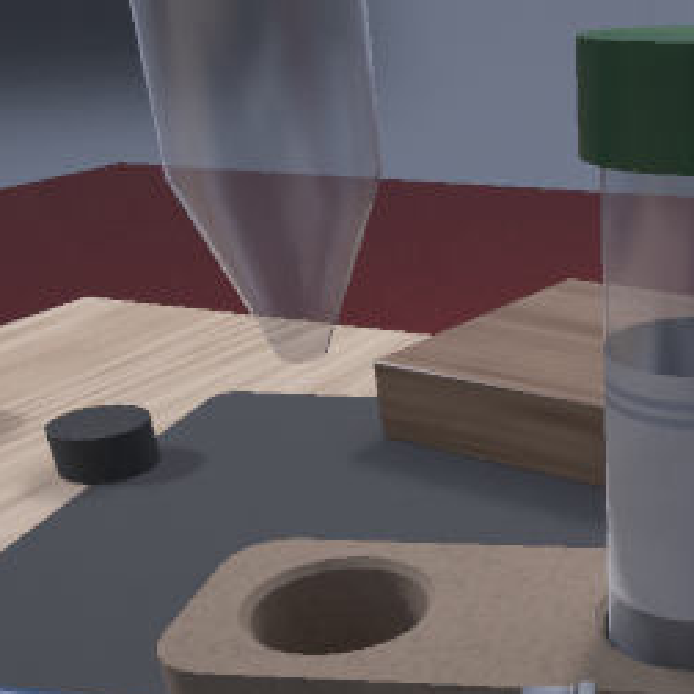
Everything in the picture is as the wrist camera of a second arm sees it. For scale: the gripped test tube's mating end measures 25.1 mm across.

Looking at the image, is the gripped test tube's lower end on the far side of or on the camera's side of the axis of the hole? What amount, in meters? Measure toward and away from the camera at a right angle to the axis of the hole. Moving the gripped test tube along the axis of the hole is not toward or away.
Far side, 0.0009 m

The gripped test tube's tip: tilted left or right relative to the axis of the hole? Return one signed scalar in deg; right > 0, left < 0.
-1

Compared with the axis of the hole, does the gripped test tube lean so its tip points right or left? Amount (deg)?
Left, 1 degree

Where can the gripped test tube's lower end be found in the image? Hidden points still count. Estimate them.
[302, 354]

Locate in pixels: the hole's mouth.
[338, 602]

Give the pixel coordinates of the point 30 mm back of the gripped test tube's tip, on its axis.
[265, 102]

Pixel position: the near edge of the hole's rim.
[346, 647]

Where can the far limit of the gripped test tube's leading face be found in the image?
[301, 345]

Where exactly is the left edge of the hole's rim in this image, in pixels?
[247, 616]

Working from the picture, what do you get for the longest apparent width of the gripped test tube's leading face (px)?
49 px

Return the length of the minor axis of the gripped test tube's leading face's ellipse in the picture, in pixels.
17 px

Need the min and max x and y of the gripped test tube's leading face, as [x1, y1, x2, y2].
[278, 345, 326, 362]

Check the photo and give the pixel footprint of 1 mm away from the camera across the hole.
3.2

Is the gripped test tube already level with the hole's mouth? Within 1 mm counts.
No

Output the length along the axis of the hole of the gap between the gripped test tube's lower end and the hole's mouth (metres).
0.0374 m

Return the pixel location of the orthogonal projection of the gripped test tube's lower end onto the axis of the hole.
[295, 356]

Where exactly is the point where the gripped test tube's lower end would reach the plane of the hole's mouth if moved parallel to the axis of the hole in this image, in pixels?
[344, 598]
